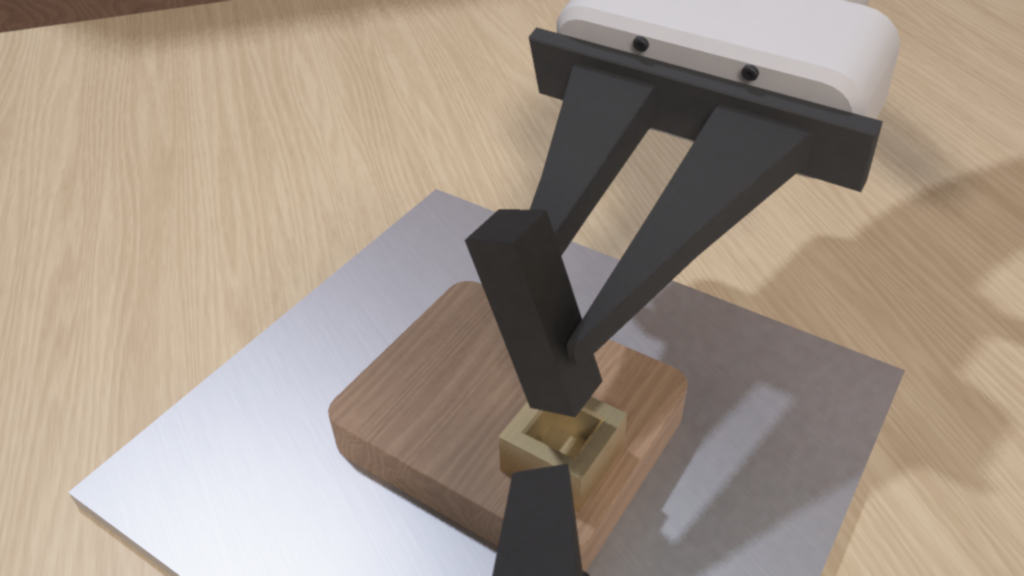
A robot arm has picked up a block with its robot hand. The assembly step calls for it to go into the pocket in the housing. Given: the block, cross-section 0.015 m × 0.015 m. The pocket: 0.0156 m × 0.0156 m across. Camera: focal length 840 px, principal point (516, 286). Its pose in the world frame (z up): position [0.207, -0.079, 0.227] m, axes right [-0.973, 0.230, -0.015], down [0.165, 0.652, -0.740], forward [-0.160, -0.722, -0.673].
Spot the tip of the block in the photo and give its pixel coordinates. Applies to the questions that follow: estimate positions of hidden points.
(566, 395)
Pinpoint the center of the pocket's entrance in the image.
(563, 425)
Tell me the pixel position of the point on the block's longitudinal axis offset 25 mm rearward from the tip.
(540, 322)
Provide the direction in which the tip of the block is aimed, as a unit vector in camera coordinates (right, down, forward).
[0.30, 0.82, 0.48]
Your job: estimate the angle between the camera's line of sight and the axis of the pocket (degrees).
38
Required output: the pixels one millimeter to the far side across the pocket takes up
2.8
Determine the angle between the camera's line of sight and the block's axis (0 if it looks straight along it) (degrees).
53
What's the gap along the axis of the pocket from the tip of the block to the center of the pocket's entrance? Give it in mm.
11.6 mm
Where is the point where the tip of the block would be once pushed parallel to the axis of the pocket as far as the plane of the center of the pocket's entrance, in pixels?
(565, 422)
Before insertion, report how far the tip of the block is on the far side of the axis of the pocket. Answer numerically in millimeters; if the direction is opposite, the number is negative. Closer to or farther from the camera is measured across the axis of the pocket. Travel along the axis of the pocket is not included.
0.9
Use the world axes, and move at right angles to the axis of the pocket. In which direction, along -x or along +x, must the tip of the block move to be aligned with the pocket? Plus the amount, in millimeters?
0.8 mm +x
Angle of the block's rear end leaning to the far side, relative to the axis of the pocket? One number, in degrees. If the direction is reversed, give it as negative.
11
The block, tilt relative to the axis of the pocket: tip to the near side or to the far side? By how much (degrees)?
11 degrees to the near side
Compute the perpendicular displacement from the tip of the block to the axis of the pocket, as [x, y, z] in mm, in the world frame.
[0.8, 0.7, 0.0]
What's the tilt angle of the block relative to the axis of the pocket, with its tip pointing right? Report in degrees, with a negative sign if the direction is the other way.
18
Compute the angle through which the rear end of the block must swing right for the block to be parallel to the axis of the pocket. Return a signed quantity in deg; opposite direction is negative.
18
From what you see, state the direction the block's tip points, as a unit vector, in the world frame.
[-0.24, 0.26, -0.94]
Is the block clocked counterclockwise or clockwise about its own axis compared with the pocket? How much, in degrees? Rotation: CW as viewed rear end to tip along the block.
0 degrees
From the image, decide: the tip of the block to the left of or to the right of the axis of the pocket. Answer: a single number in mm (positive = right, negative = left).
0.5
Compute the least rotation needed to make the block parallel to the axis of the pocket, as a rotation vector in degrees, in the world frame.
[-15, -14, 0]
